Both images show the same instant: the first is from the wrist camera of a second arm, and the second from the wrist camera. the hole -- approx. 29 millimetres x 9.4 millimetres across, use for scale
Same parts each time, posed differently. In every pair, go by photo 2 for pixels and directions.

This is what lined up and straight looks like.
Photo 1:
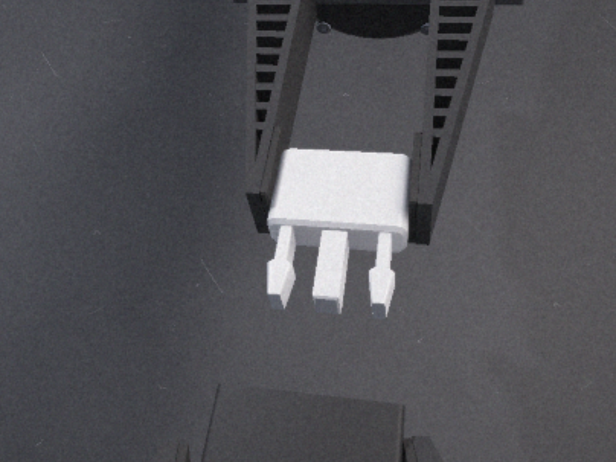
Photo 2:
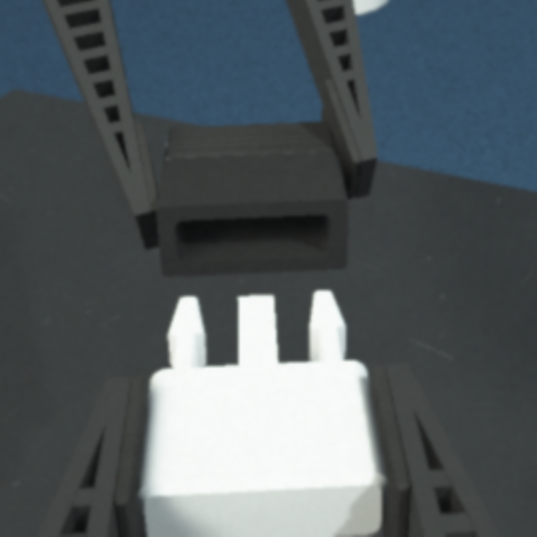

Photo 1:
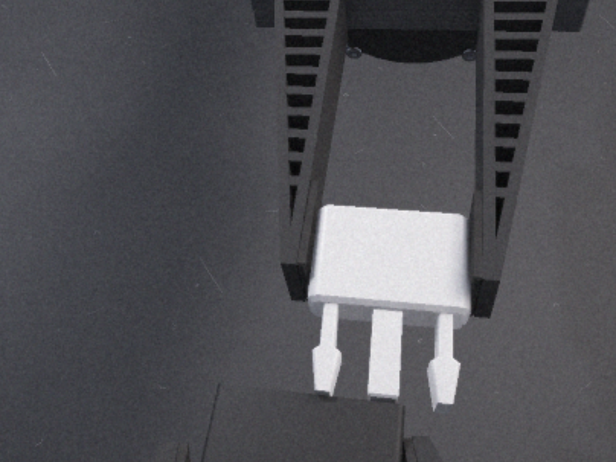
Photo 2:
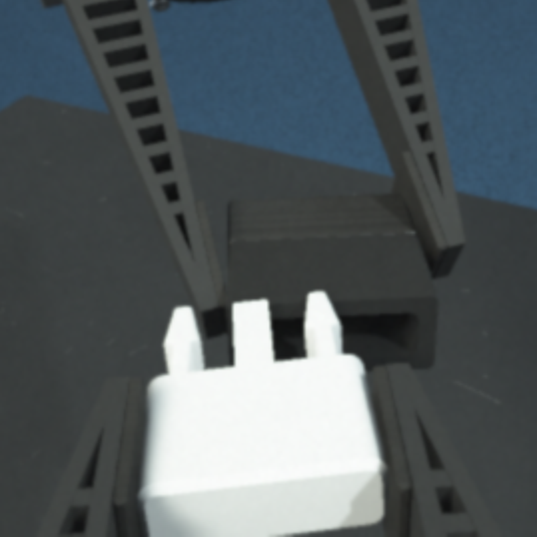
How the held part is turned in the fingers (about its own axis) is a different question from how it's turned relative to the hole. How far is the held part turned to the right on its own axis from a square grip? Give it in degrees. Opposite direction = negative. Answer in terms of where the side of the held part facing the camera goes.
-3.6

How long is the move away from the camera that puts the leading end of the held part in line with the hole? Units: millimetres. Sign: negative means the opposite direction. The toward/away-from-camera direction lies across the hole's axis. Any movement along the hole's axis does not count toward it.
+6

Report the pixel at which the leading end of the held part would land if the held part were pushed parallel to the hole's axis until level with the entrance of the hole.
(252, 316)

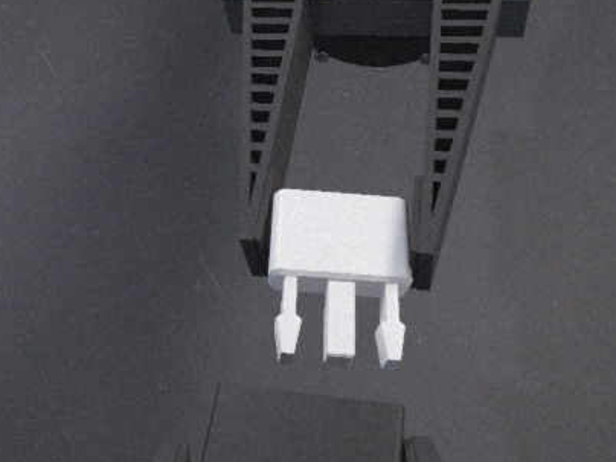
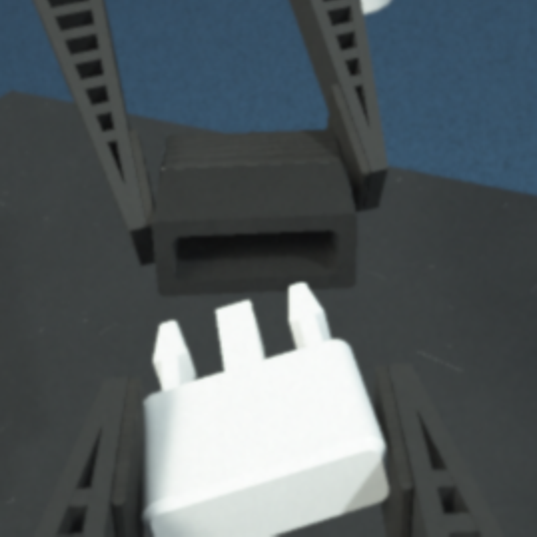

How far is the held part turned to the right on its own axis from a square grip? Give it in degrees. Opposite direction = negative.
-12.1

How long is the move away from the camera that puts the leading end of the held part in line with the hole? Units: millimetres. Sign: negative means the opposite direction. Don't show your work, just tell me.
-5

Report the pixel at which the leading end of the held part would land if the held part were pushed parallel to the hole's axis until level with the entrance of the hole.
(238, 279)

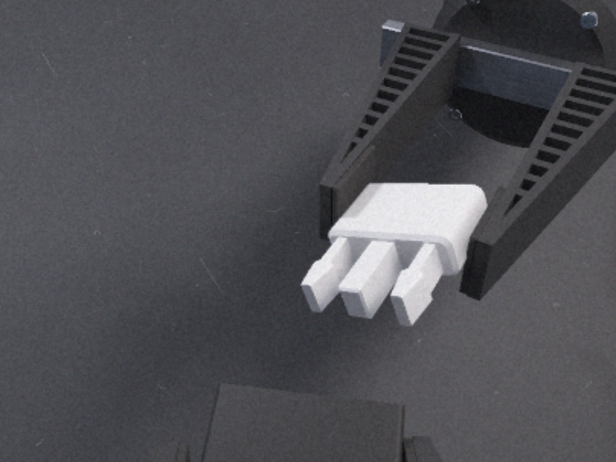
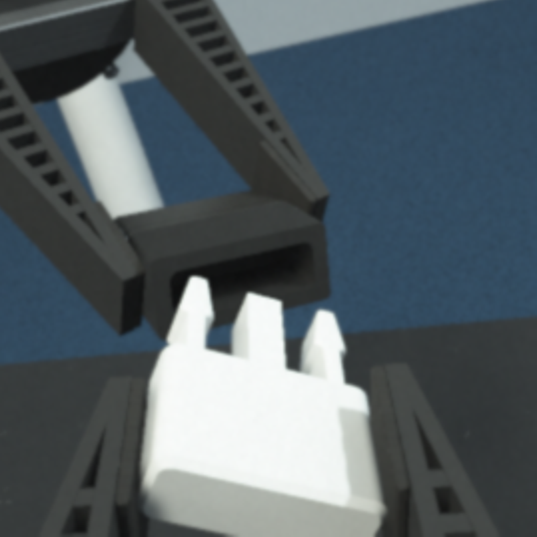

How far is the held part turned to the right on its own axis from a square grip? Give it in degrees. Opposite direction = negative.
+21.1

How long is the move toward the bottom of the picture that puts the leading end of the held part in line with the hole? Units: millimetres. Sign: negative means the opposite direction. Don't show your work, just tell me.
+2

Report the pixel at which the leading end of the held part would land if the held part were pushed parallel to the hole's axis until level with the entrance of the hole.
(214, 274)

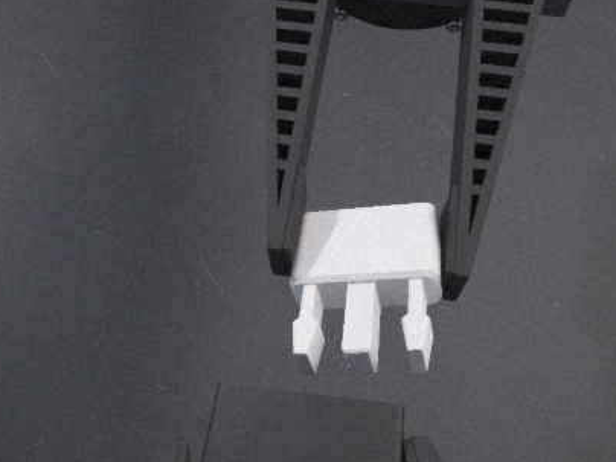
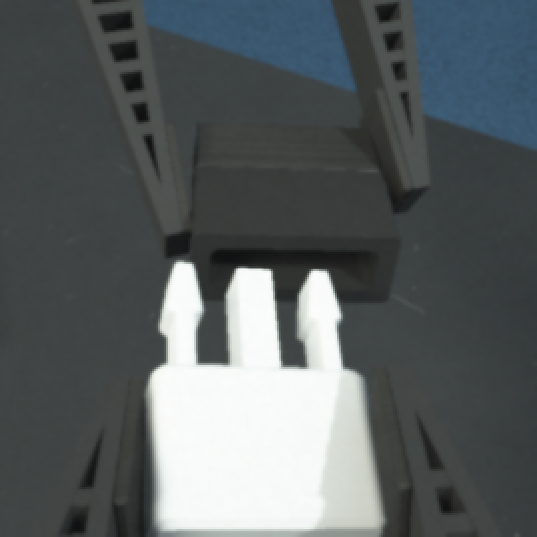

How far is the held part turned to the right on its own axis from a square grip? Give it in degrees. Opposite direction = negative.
+15.0

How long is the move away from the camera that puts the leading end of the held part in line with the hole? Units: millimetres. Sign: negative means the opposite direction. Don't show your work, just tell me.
+6

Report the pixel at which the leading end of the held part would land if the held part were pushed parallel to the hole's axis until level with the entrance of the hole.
(246, 246)
